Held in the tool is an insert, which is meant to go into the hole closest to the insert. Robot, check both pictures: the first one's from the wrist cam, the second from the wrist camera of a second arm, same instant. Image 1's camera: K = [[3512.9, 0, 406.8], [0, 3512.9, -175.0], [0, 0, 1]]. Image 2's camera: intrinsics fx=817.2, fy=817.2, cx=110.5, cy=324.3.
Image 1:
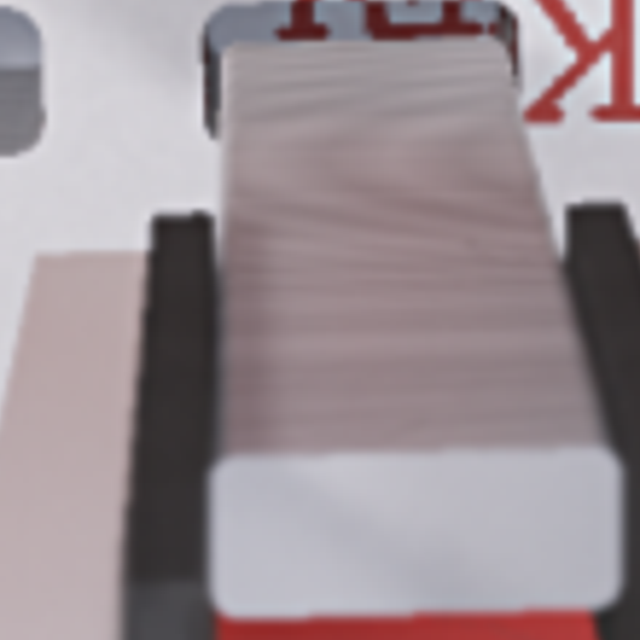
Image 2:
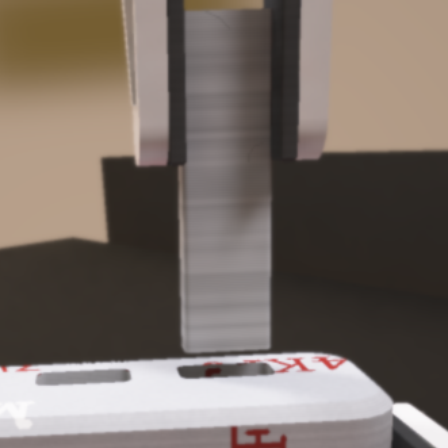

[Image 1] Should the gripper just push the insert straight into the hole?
Yes. It's lined up and straight, so slide it straight in.
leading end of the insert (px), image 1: (364, 98)
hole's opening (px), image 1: (361, 74)
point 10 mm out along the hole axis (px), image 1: (369, 141)
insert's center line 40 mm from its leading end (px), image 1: (406, 450)
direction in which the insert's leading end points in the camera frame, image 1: [-0.05, -0.21, 0.98]
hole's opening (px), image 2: (225, 370)
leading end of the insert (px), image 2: (225, 346)
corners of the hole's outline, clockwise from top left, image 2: (175, 365), (267, 361), (277, 374), (180, 379)
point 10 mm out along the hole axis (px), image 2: (224, 304)
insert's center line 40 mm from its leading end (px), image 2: (223, 63)
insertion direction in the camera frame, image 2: [0.04, 0.97, 0.24]
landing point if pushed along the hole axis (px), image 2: (225, 370)
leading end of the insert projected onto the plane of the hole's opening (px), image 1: (361, 74)
